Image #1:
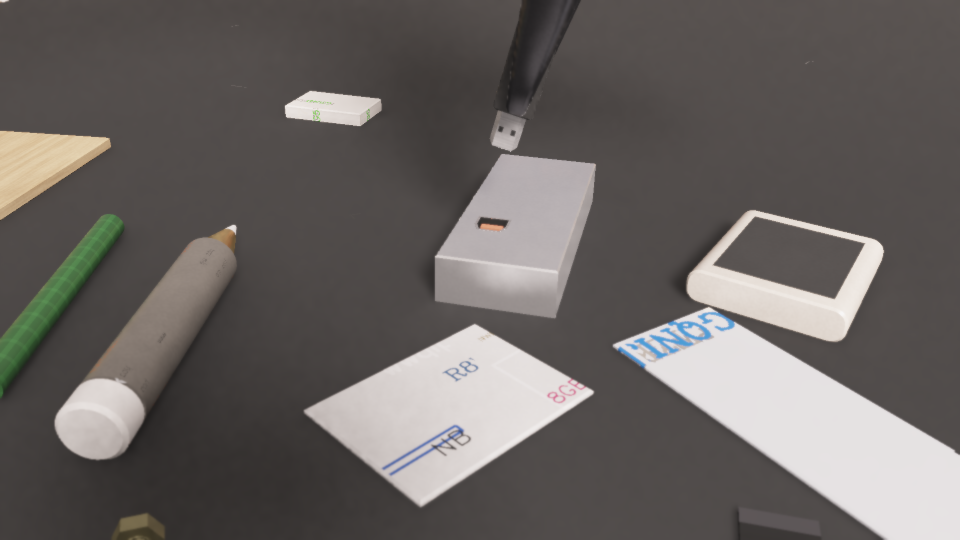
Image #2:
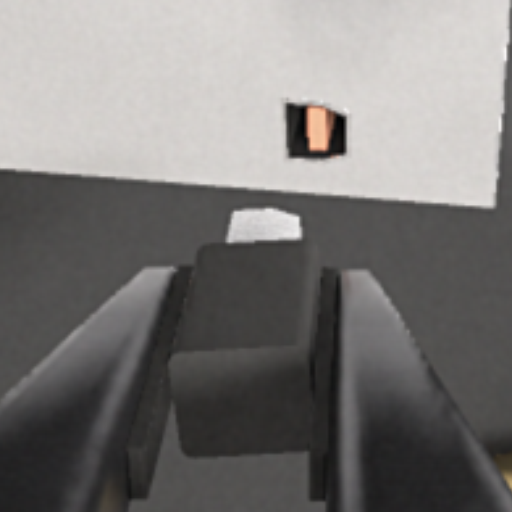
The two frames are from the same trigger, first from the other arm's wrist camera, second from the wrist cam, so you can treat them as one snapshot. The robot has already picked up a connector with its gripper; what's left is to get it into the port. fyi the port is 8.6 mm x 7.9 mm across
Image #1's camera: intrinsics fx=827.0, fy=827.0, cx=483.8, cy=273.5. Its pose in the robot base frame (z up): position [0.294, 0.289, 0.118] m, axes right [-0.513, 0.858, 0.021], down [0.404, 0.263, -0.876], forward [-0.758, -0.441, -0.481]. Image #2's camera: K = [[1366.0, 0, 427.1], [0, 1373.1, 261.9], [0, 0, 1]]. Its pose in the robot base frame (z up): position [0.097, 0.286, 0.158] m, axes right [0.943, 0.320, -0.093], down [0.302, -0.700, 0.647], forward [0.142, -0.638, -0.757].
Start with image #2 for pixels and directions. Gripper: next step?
Swing the connector's tail end 3° left and 17° farther from the camera, pivoting on its tip. Turn it 5° clockwise, as seen from its tail end. Shift the connector 2.0 mm right and 1.8 mm farther from the camera. Then slide it straight in.
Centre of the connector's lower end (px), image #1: (503, 142)
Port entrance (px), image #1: (491, 224)
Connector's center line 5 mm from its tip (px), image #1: (508, 127)
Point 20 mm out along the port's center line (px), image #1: (493, 159)
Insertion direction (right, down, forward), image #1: [-0.02, 0.88, 0.48]
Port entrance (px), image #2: (316, 132)
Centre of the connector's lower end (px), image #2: (269, 240)
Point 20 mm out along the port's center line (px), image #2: (290, 230)
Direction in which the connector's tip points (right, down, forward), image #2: [-0.04, -0.42, 0.91]
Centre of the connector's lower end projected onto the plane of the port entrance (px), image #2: (304, 117)
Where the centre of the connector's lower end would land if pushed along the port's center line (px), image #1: (500, 223)
